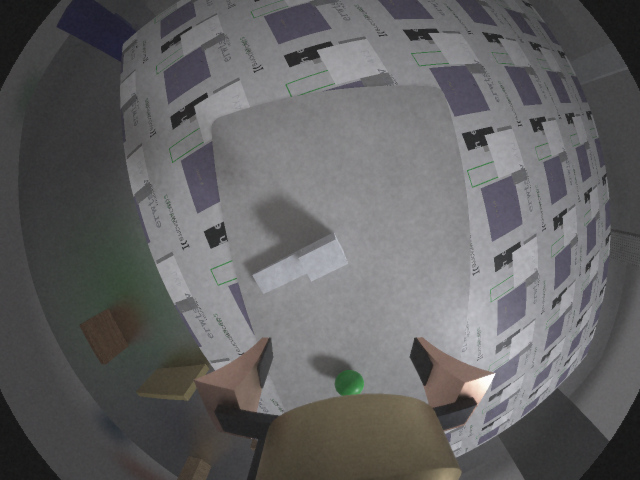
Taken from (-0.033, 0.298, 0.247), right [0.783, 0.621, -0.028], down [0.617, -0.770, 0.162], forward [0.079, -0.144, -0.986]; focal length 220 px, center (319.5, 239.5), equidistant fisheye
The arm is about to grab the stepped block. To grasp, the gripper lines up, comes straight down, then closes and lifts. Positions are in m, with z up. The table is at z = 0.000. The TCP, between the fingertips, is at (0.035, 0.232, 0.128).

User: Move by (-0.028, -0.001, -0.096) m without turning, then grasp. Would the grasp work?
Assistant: No

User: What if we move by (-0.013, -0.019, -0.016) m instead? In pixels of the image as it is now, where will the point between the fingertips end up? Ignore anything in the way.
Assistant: (312, 344)

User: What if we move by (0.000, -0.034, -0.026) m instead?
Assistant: (314, 356)

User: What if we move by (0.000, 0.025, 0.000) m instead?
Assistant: (369, 326)

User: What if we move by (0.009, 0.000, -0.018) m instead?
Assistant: (351, 342)
